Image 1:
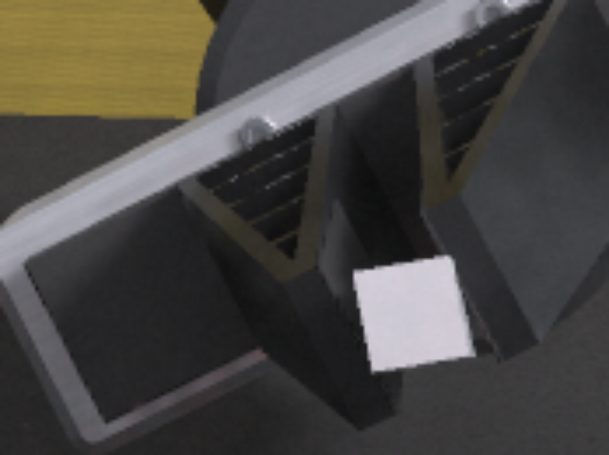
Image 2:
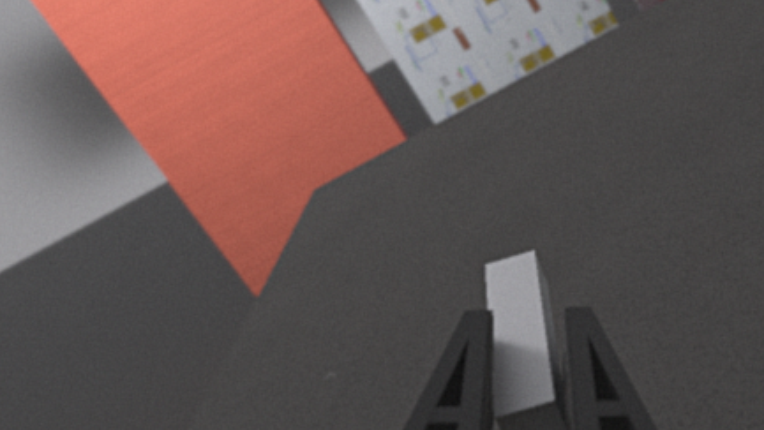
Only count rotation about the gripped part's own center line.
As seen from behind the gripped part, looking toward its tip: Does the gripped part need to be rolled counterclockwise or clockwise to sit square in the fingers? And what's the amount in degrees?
clockwise, 15.8°
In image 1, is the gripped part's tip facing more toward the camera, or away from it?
toward
